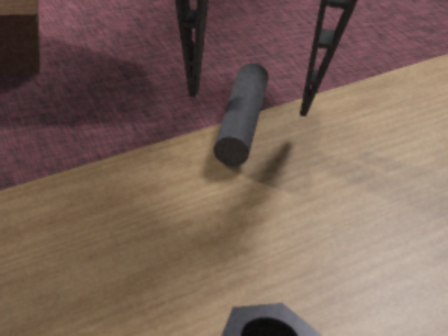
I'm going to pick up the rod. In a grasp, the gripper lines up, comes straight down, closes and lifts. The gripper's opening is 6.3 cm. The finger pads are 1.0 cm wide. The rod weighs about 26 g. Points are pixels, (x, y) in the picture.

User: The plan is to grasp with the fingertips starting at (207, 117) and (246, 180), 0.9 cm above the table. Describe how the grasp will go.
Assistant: It slips out as the fingers close.
